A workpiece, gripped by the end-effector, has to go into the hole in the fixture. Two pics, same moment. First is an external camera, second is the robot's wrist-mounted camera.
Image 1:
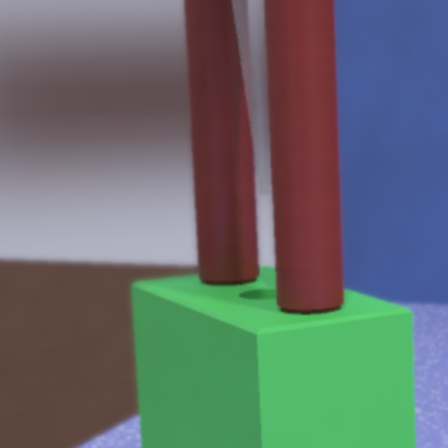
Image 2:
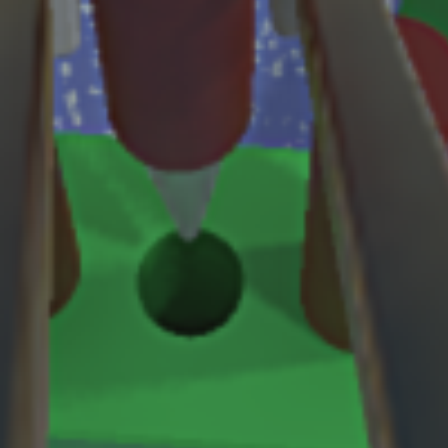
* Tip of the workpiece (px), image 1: (265, 192)
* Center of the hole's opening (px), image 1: (268, 294)
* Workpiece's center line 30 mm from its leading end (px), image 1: (258, 30)
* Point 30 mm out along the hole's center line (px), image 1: (261, 136)
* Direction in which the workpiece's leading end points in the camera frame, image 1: [0.03, 0.97, 0.22]
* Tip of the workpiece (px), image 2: (188, 229)
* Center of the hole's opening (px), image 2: (190, 281)
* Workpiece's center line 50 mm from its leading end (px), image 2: (177, 60)
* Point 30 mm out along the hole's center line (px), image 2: (184, 201)
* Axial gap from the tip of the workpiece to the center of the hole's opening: 19 mm
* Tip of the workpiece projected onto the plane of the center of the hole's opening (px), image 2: (192, 279)
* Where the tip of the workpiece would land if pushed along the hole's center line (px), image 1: (269, 294)
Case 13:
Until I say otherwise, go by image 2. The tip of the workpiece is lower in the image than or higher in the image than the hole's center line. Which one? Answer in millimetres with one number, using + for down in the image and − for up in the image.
0
